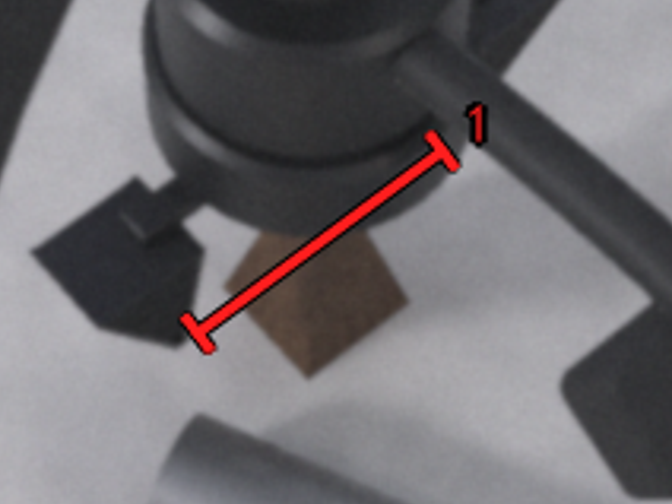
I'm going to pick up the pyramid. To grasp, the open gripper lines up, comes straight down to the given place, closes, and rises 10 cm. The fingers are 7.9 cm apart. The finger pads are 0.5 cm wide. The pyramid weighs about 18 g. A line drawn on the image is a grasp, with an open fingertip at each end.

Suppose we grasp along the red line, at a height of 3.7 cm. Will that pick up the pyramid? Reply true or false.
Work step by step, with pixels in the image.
Open fingertips: [197, 333] and [442, 151]
Way in: clear.
The fingers overlap it by 2.5 cm from their tips.
Width at the pads: 1.7 cm
Once gripped, the pads press on it about 15° from head-on.
Weight: about 18 g
Center of mass: [316, 261], 0.4 cm horizontally from the middle of where it's gripped
The pads can hold that.
Answer: true
